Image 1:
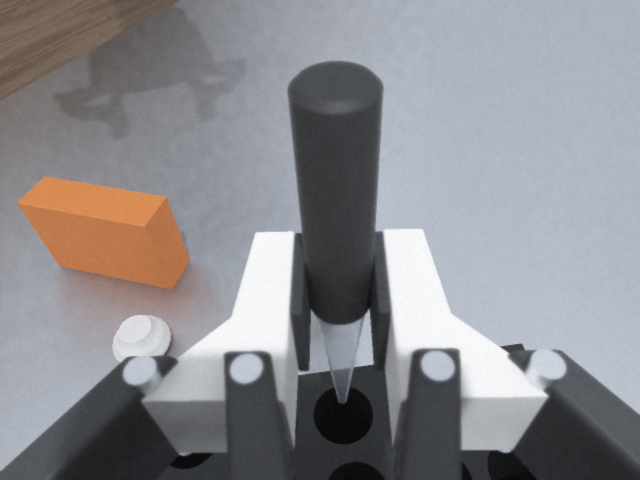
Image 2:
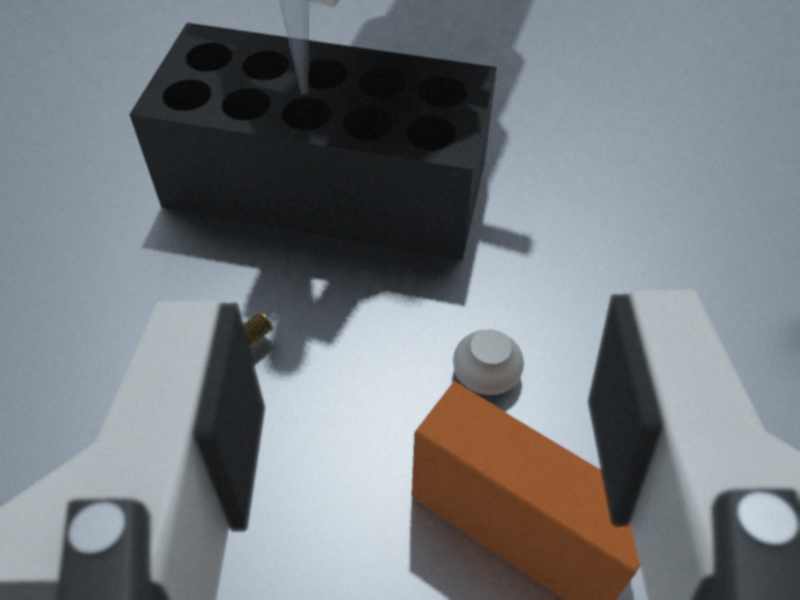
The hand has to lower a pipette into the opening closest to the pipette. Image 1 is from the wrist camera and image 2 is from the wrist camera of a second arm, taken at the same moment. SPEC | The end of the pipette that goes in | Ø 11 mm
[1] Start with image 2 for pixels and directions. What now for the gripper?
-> It's lined up and straight, so push it straight in.
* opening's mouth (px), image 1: (343, 414)
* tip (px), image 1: (342, 399)
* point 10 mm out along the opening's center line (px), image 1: (342, 398)
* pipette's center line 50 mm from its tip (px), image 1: (339, 283)
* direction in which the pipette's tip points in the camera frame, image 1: [0.04, 0.69, 0.72]
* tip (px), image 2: (304, 92)
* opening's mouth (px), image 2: (306, 113)
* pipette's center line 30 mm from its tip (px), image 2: (295, 11)
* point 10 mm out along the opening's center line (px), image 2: (303, 89)
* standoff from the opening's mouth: 9 mm
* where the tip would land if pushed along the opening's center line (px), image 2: (306, 113)
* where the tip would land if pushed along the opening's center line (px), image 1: (342, 413)
